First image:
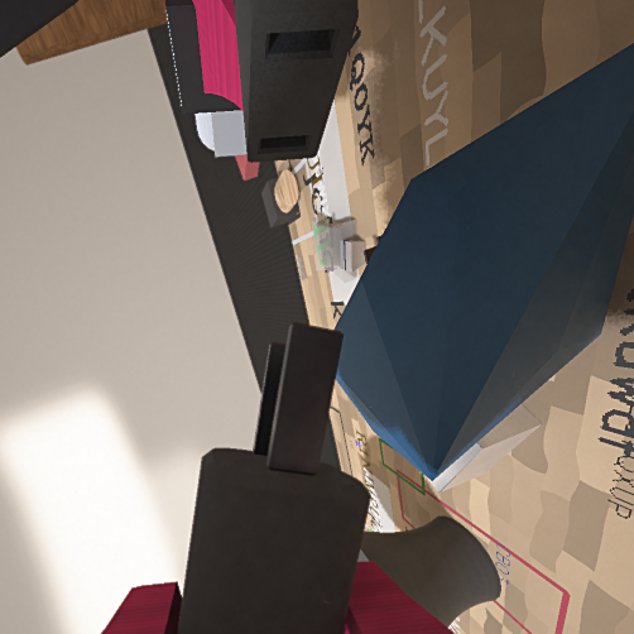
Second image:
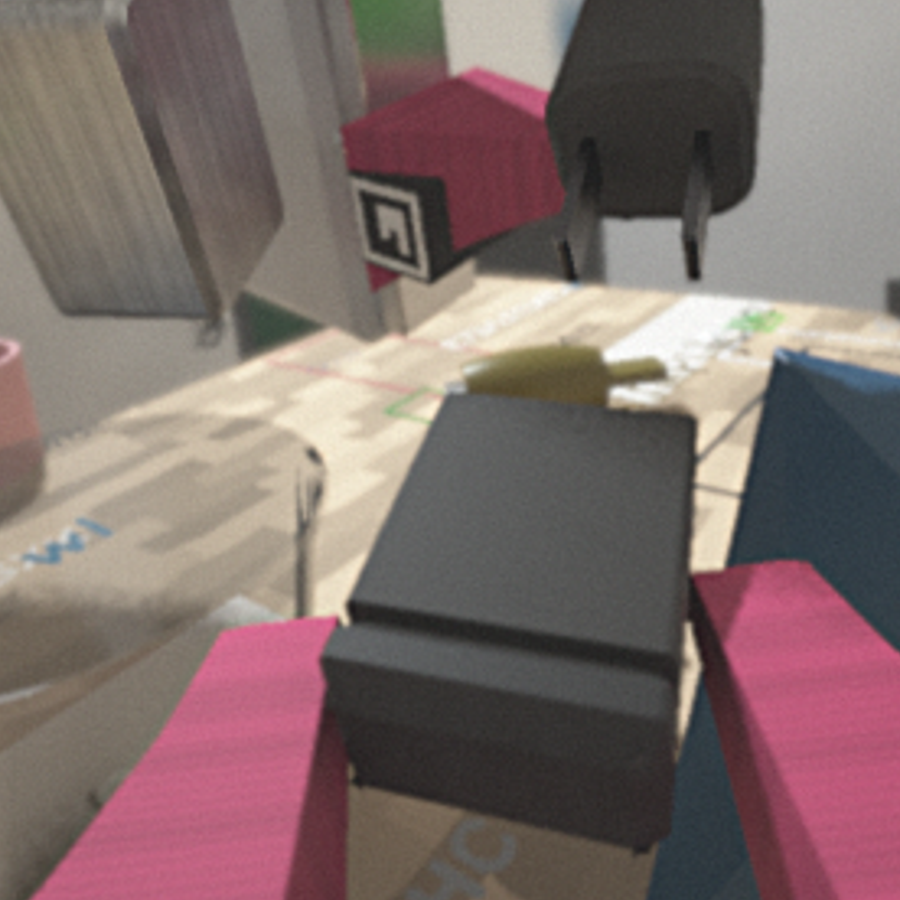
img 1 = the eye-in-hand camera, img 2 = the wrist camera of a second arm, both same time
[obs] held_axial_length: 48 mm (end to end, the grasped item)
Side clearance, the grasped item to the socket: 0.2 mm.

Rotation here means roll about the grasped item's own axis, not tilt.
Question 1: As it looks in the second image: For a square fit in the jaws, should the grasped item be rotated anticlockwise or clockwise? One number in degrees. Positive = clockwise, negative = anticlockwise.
+5

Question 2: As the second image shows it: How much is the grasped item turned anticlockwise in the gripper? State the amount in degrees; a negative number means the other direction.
+5

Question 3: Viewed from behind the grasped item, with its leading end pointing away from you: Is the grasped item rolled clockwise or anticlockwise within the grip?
Clockwise
